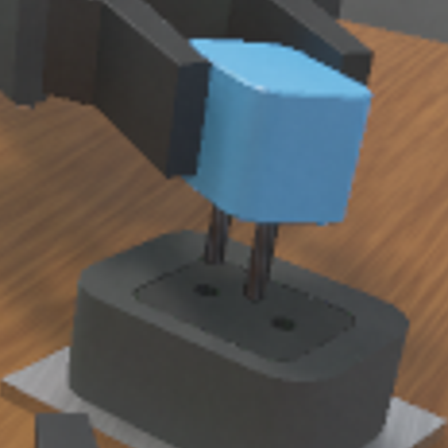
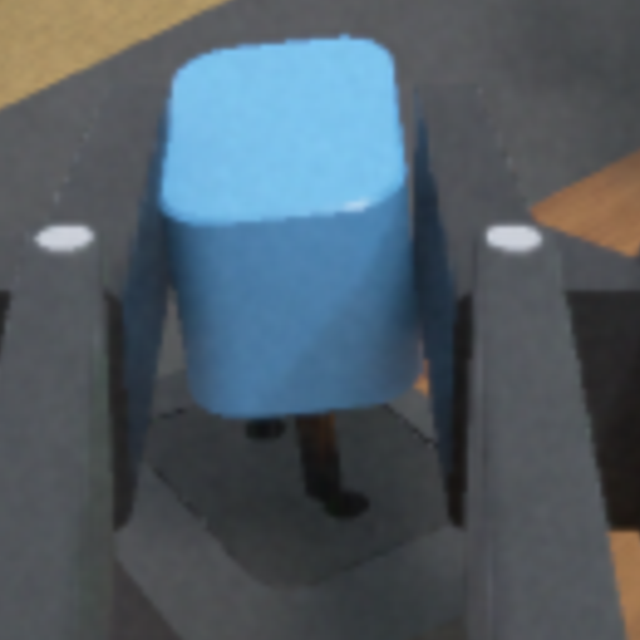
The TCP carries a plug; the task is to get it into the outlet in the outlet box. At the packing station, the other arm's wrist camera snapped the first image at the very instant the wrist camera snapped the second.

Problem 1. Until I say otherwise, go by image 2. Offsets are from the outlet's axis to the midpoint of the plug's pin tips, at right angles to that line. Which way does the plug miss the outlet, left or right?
right
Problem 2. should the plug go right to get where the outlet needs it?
no
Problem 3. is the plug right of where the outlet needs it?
yes
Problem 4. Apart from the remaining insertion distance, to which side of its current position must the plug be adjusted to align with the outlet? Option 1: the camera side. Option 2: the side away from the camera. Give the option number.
2
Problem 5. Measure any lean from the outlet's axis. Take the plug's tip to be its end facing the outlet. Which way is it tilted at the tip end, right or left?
right
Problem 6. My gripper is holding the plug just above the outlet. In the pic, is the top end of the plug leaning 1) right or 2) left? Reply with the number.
2
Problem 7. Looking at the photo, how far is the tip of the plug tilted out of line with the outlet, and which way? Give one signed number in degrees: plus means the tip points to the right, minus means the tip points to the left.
4°
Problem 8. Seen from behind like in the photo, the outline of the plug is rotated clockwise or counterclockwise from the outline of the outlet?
clockwise
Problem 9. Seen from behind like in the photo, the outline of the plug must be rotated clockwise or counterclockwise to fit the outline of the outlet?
counterclockwise
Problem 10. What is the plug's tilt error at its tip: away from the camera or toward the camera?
The tip is off by 4° away from the camera.
